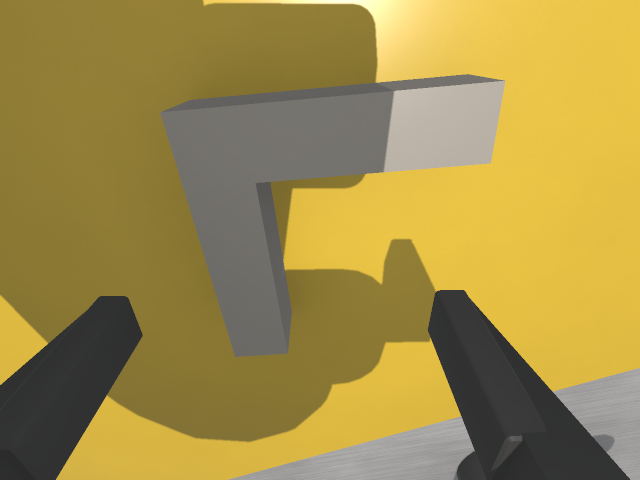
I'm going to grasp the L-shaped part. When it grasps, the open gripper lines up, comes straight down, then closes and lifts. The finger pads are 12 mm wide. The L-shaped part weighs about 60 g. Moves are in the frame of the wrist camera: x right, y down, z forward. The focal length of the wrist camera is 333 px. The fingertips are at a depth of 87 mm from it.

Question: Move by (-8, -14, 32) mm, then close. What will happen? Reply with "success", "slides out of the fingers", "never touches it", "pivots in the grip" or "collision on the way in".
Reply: success

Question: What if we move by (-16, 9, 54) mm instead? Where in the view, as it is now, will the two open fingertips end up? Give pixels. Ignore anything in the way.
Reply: (167, 307) and (349, 304)

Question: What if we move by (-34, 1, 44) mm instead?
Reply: (110, 293) and (306, 289)

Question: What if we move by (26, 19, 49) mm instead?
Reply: (265, 336) and (453, 332)
